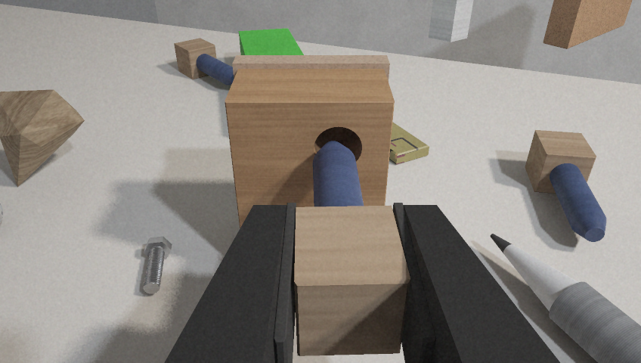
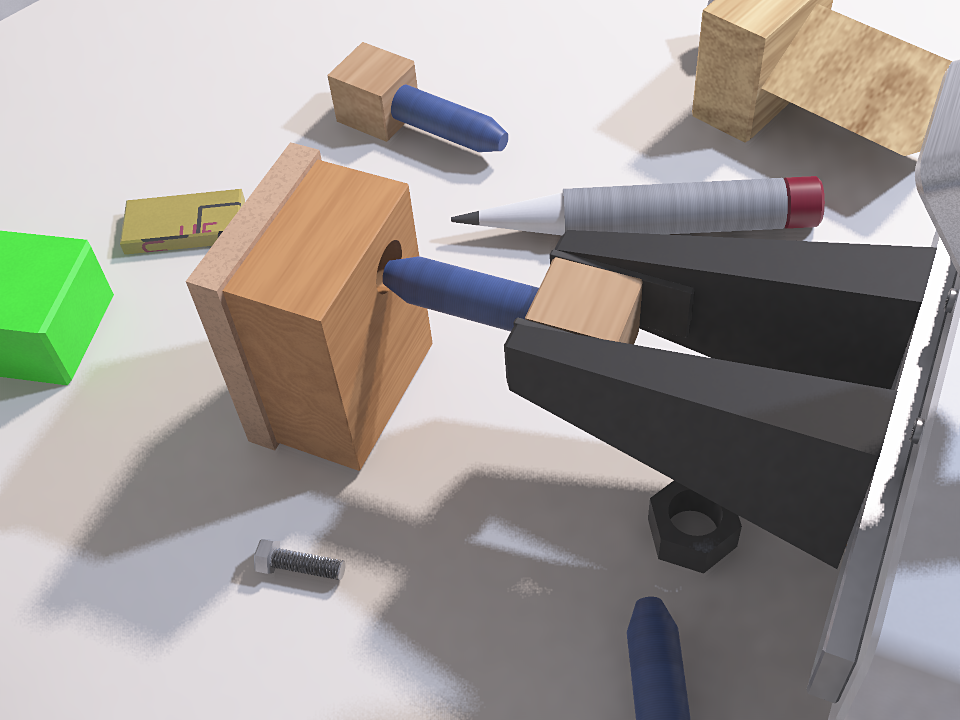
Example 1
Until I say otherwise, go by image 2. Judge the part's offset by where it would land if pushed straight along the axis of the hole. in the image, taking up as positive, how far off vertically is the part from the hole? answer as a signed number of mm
-1.4 mm
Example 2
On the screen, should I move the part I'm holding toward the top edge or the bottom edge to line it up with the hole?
top
